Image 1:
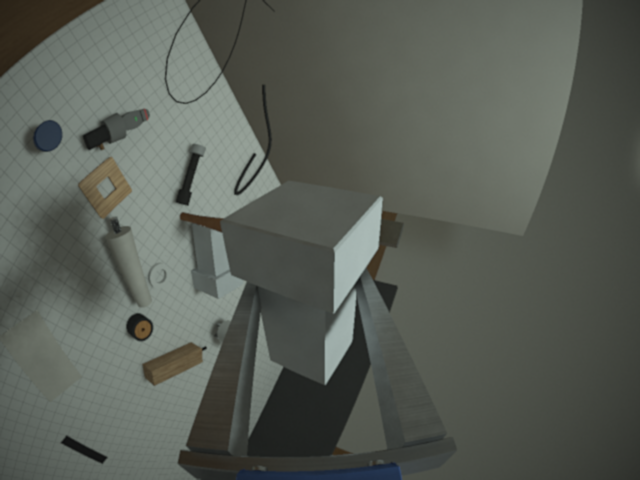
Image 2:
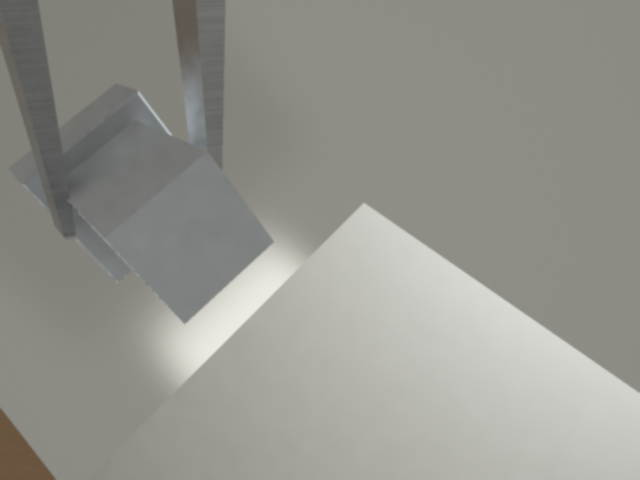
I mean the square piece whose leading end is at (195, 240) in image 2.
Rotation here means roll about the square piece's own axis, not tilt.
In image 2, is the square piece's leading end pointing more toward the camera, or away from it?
Toward

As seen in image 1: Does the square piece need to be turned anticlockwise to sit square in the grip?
Yes
